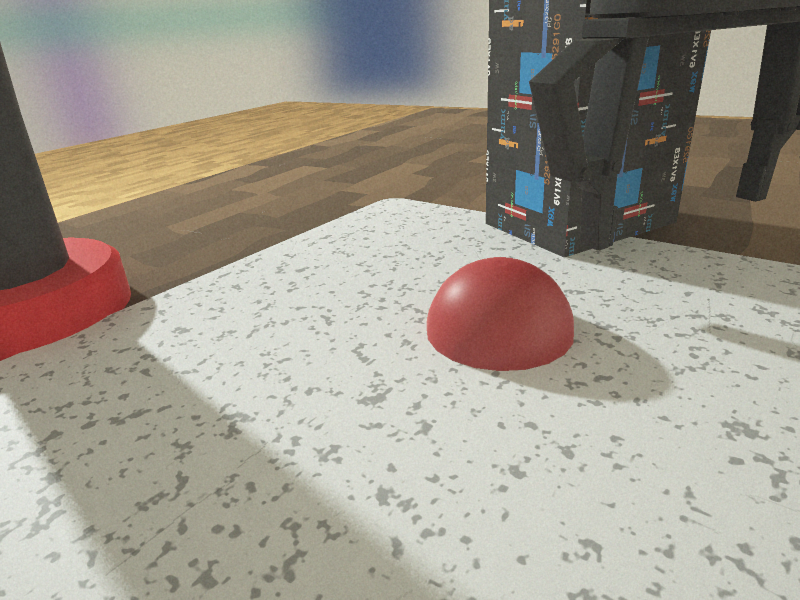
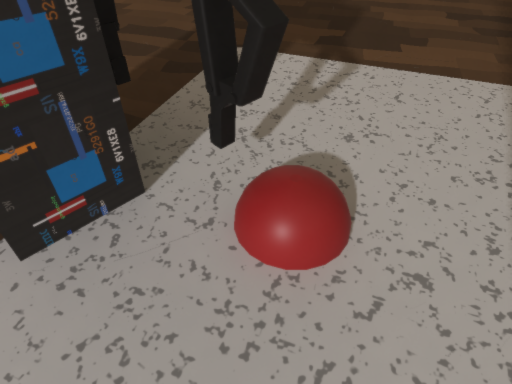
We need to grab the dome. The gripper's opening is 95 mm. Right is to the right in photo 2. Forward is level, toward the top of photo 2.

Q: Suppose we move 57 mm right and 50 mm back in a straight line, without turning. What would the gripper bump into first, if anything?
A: The dome
